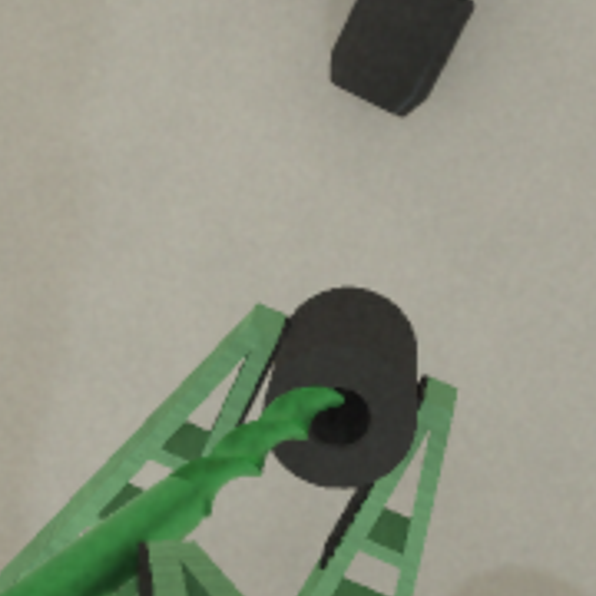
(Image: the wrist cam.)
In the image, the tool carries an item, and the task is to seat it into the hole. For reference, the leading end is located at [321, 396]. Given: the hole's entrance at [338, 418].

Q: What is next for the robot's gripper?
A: Swing the item's back end 15.7° right and 2.6° farther from the camera, pivoting on its leading end. Move the item 3 mm right and 5 mm farther from the camera. Then push it straight in.

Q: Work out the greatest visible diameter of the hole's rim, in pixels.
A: 63

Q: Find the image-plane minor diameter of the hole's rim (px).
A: 58

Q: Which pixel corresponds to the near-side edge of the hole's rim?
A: [343, 389]

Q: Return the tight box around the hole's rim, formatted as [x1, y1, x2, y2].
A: [307, 389, 370, 447]

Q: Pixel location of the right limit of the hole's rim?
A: [370, 423]

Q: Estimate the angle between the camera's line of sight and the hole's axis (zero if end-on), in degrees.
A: 20.3

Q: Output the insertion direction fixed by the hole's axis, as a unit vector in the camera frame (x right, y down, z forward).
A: [0.21, -0.38, 0.90]

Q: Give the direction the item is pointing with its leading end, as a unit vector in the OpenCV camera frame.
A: [0.46, -0.28, 0.84]

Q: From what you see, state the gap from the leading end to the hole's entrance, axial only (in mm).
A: 6

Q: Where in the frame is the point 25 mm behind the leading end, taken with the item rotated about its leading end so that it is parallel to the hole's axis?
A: [308, 473]

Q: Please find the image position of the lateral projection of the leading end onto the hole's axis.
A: [336, 434]
